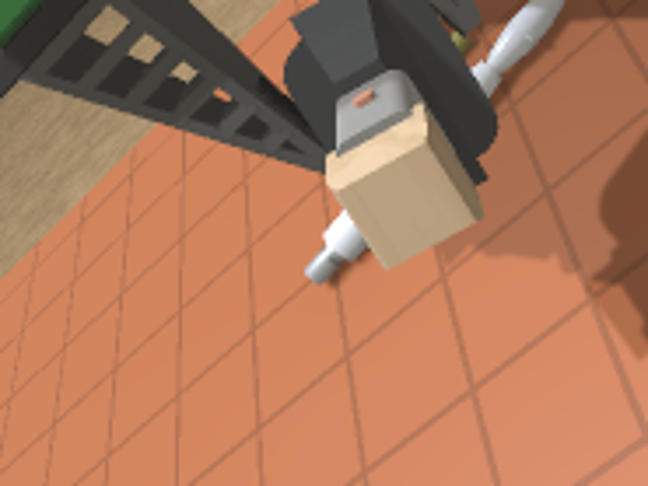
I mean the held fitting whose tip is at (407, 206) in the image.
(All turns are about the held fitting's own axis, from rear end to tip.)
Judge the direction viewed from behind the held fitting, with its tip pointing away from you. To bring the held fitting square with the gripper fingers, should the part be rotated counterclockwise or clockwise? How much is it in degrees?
Clockwise, 16 degrees
